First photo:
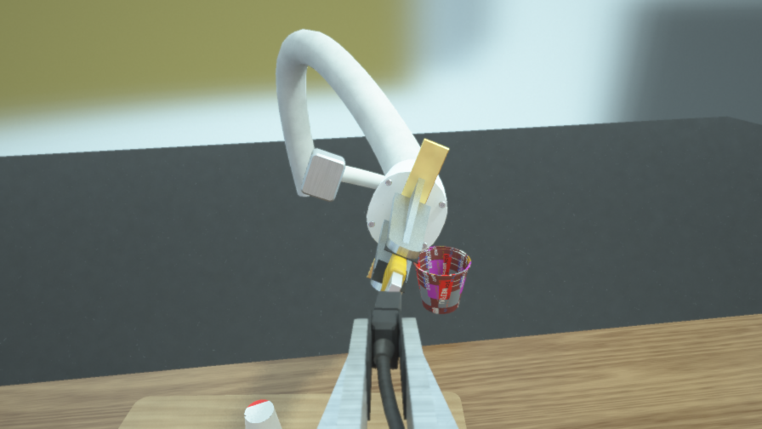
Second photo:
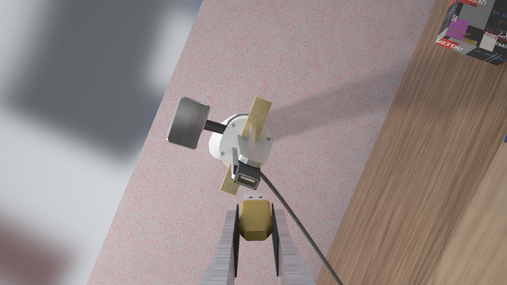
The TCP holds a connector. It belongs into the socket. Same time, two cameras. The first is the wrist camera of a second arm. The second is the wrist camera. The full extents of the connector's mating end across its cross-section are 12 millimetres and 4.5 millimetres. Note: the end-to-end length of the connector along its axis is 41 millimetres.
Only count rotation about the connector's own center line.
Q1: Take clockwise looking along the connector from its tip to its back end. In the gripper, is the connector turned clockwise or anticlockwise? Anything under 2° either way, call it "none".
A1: none
